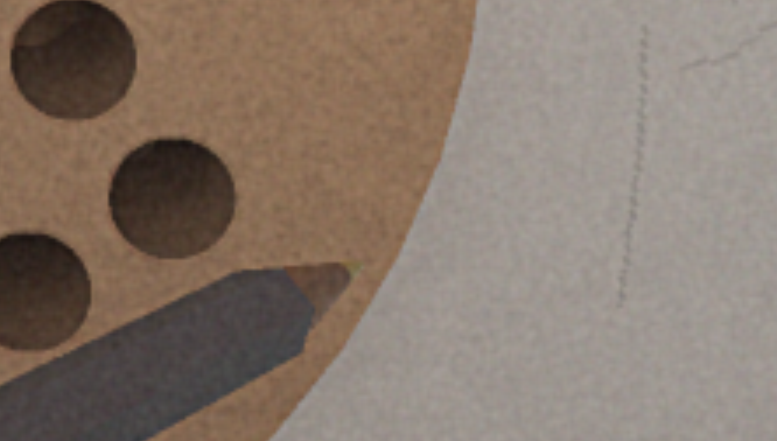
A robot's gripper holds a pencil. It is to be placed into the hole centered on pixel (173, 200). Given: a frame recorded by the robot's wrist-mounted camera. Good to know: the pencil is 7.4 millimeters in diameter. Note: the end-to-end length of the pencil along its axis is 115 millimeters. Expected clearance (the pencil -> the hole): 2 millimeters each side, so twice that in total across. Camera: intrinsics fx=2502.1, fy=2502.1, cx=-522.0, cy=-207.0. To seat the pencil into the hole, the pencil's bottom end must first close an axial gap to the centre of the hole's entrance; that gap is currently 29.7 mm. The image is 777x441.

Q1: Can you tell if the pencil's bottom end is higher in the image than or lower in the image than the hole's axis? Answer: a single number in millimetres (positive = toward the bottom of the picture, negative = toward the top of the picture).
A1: -2.5
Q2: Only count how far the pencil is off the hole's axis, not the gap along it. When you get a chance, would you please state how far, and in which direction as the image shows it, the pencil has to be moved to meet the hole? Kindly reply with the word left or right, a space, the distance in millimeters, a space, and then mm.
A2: left 9.1 mm
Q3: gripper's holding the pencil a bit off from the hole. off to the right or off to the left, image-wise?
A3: to the right
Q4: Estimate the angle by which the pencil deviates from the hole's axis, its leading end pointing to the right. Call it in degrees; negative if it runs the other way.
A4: 36
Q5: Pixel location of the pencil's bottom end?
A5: [358, 264]
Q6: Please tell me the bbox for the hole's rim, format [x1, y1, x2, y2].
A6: [109, 139, 237, 261]
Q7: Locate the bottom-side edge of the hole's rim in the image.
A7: [171, 261]
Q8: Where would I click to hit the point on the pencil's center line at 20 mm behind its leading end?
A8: [245, 323]
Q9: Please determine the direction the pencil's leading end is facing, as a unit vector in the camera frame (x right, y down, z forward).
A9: [0.67, -0.07, 0.74]
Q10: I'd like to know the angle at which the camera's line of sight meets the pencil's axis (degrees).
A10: 27
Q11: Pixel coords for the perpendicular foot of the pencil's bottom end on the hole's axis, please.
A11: [239, 293]
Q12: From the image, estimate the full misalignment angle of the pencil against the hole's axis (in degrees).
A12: 36
